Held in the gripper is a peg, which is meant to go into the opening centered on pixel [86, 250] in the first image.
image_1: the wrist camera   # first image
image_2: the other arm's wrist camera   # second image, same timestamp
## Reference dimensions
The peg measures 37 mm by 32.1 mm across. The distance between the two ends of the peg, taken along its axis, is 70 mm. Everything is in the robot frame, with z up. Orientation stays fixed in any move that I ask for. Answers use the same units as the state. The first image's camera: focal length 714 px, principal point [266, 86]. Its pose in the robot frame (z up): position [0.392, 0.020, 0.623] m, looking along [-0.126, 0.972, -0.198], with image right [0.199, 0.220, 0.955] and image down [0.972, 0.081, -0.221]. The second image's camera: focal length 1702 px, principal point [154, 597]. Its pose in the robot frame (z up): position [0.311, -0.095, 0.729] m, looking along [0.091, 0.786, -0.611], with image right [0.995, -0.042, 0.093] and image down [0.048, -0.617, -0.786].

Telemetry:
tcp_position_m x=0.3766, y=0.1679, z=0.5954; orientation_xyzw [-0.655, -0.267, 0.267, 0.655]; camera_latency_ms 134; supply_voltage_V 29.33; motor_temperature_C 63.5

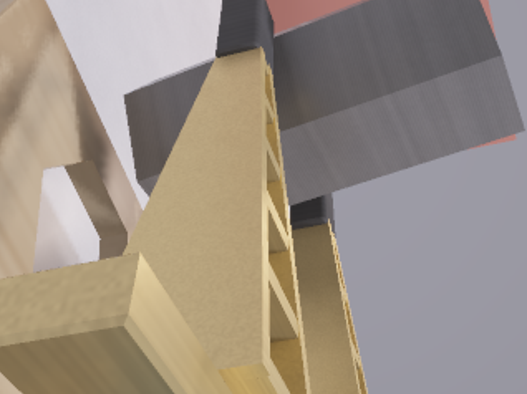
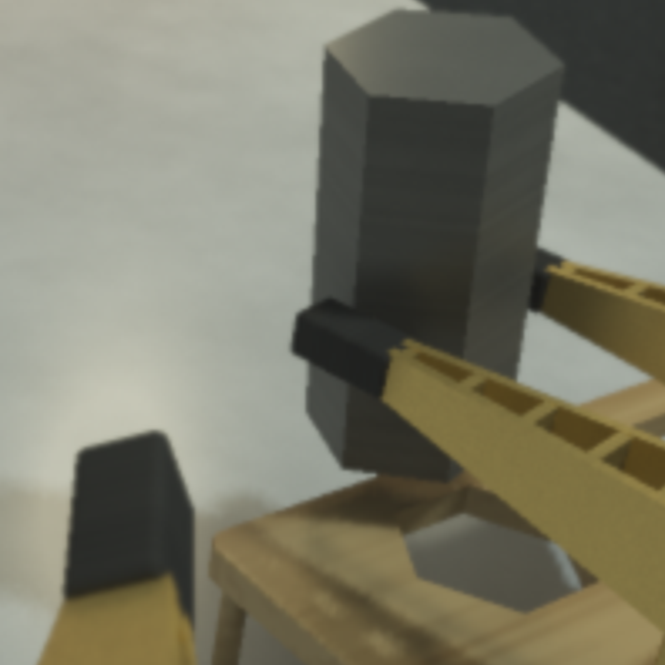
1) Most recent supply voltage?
29.33 V

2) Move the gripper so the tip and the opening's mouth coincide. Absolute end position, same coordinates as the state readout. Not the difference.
x=0.3920, y=0.1478, z=0.5834
